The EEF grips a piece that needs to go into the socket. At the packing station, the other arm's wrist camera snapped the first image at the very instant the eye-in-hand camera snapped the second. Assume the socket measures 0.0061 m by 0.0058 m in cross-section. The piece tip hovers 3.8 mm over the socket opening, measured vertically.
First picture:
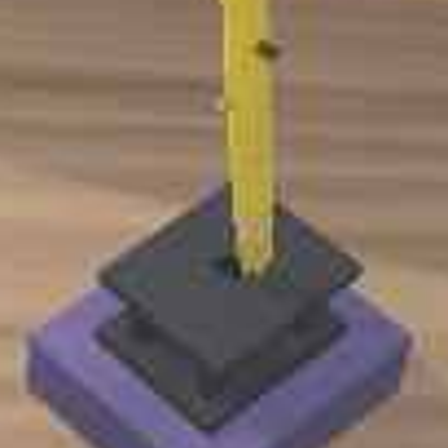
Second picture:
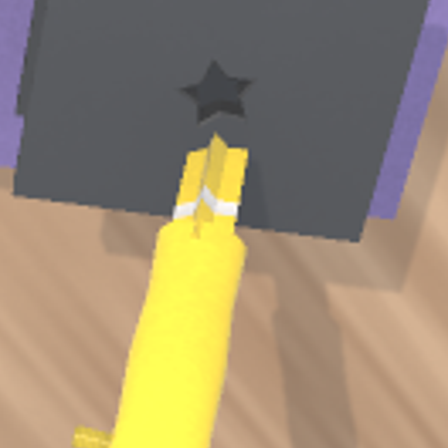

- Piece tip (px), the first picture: (254, 263)
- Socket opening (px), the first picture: (230, 267)
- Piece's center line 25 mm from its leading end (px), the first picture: (251, 159)
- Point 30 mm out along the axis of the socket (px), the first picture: (251, 125)
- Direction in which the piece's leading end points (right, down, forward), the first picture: [0.16, 0.52, 0.84]
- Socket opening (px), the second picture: (218, 96)
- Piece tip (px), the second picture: (219, 159)
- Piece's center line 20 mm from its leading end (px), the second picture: (193, 287)
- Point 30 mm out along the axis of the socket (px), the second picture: (245, 303)
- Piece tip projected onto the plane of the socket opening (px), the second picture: (216, 135)
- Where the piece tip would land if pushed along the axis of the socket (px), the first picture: (252, 279)

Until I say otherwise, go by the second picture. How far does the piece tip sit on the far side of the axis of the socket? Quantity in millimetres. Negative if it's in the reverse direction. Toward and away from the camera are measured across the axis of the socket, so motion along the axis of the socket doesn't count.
+4.0

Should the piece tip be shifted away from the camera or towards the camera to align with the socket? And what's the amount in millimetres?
4.0 mm towards

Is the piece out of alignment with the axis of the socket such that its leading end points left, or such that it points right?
Right

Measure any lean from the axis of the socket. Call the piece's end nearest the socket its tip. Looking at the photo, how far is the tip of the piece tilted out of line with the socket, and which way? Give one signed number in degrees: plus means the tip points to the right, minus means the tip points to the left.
9°

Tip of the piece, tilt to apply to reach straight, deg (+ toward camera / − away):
4°

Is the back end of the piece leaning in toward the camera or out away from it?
toward

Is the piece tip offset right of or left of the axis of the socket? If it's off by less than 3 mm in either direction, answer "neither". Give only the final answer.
neither
